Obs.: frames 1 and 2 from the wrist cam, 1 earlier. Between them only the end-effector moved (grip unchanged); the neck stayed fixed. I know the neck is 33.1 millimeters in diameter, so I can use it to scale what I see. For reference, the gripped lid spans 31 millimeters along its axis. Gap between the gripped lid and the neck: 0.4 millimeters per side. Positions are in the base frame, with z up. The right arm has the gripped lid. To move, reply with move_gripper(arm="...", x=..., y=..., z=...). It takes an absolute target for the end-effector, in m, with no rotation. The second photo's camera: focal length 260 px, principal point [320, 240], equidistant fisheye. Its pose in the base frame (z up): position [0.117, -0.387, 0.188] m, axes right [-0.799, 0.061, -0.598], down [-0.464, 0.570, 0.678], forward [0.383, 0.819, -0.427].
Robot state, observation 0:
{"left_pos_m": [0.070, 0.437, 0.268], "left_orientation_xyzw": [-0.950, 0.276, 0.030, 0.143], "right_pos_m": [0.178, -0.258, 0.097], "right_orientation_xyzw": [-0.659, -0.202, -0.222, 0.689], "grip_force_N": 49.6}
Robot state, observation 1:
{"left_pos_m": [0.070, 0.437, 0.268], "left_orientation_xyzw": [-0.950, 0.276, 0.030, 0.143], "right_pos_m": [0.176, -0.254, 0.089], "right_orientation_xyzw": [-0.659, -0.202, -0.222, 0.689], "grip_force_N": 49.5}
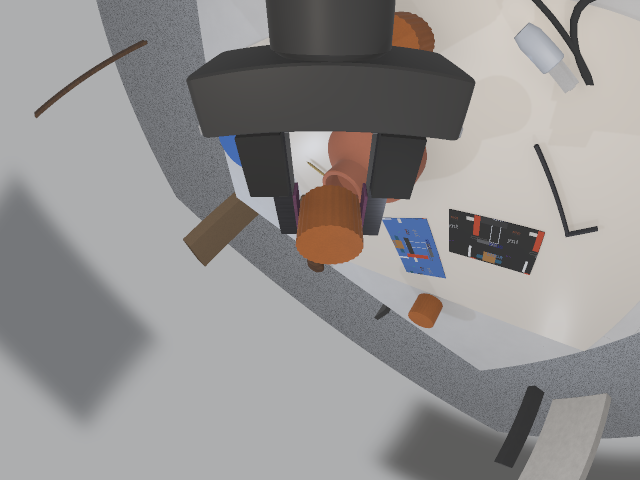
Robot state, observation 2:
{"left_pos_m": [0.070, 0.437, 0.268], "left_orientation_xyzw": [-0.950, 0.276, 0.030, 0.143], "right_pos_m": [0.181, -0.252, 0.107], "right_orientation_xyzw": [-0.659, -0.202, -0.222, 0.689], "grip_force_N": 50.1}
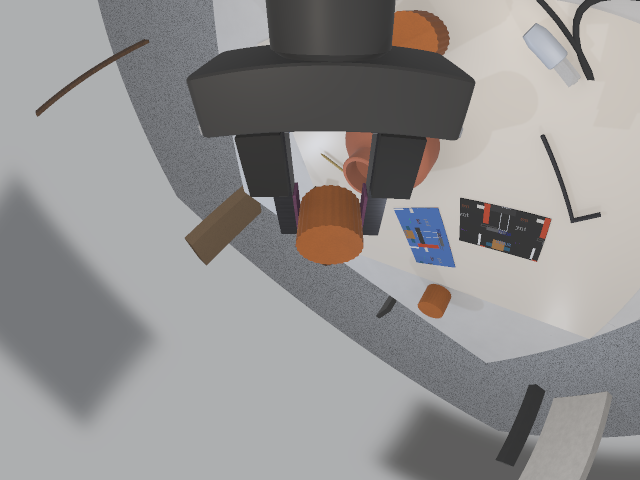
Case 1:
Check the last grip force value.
50.1 N

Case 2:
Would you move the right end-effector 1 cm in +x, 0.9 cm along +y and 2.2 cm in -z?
move_gripper(arm="right", x=0.191, y=-0.243, z=0.085)

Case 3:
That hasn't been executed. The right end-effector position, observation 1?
[0.176, -0.254, 0.089]

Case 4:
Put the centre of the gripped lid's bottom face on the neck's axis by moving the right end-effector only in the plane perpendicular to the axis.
move_gripper(arm="right", x=0.179, y=-0.251, z=0.107)
